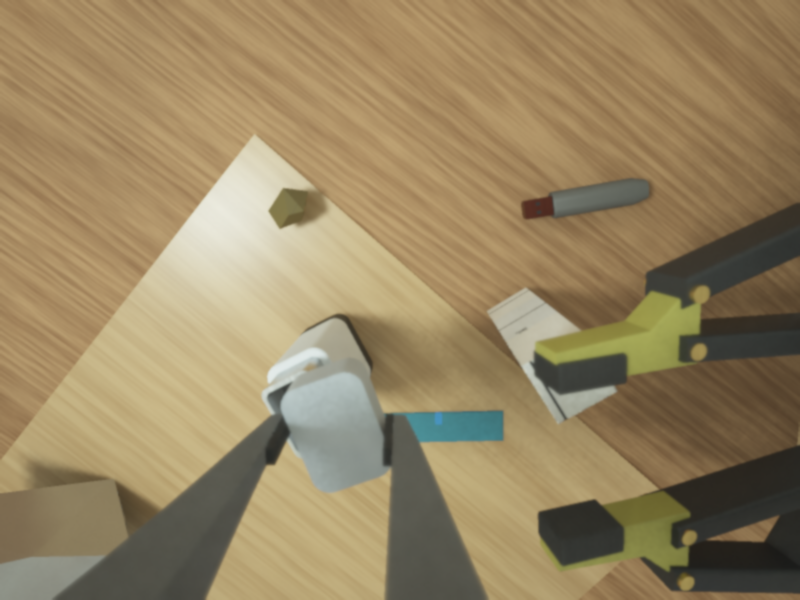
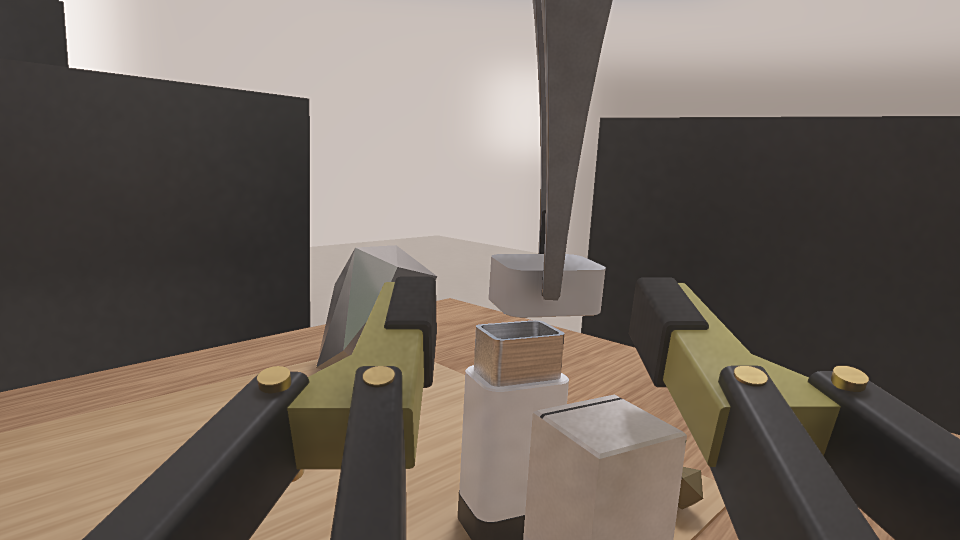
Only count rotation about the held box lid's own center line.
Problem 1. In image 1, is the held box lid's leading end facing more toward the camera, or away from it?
away
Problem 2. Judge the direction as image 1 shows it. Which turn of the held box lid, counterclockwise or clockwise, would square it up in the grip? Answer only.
clockwise
